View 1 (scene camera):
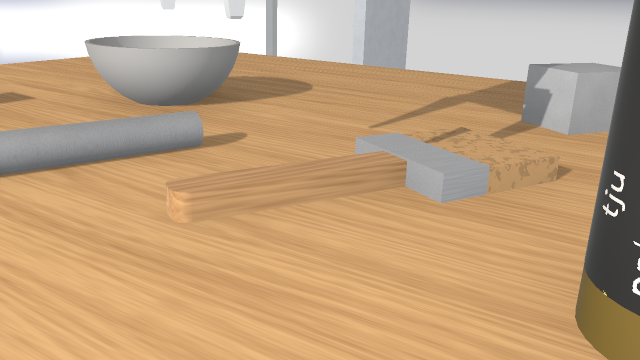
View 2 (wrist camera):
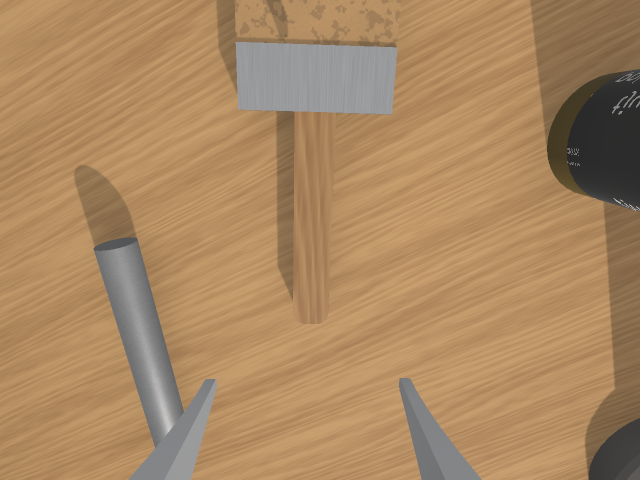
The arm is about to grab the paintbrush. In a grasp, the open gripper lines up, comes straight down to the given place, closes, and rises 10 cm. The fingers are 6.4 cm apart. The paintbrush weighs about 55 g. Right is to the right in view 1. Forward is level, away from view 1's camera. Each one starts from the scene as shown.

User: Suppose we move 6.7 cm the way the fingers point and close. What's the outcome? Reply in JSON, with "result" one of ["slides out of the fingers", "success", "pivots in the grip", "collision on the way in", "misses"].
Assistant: {"result": "success"}

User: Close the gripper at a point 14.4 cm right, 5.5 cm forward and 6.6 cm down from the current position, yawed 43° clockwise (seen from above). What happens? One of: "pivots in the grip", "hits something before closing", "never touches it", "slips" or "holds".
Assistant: slips

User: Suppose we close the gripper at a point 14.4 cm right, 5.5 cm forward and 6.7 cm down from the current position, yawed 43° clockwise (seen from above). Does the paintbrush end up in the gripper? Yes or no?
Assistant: No

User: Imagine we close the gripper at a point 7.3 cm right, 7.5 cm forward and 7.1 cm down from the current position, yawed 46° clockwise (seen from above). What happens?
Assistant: A finger hits the paintbrush on the way in.

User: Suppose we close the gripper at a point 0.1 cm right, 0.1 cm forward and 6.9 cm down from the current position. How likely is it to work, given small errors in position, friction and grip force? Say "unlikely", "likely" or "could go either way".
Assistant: likely

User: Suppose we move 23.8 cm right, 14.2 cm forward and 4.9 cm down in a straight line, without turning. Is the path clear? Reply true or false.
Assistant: false
